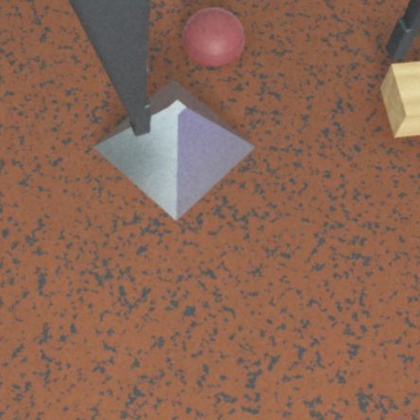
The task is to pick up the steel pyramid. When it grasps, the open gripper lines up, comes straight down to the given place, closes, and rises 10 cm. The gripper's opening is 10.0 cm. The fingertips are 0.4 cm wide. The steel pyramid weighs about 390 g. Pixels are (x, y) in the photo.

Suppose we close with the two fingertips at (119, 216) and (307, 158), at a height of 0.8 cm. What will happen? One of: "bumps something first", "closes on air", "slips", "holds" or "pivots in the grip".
slips
